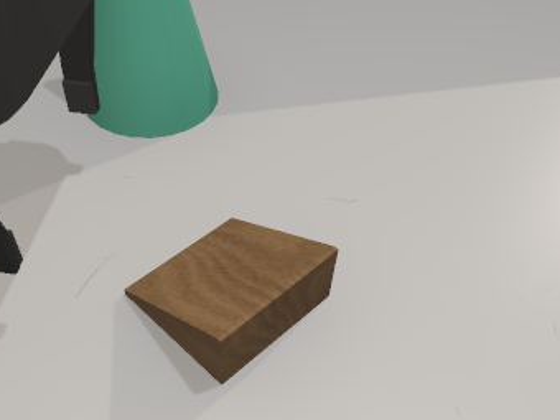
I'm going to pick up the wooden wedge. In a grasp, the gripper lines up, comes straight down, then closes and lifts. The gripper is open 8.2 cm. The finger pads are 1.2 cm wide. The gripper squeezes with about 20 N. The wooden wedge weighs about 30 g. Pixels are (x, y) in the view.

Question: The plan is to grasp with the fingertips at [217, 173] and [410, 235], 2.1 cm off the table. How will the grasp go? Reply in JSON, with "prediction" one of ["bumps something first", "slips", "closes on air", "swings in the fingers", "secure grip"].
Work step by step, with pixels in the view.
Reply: Way in: clear.
Between the pads: nothing. They close 1.3 cm to the side of it.
Answer: {"prediction": "closes on air"}
